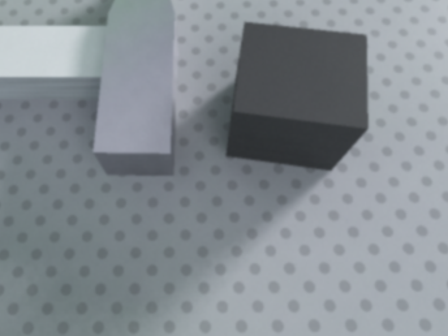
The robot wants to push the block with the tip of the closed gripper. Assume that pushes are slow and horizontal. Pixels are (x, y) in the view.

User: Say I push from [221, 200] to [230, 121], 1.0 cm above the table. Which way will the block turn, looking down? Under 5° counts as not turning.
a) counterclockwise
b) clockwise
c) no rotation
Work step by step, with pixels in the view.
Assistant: In the view, it goes mostly up.
The center of mass is at [290, 100]. Projected to the push's height, it's at [284, 114].
The push's line passes left of the center of mass.
Pushing up, left of the center of mass, turns it clockwise.
Answer: b
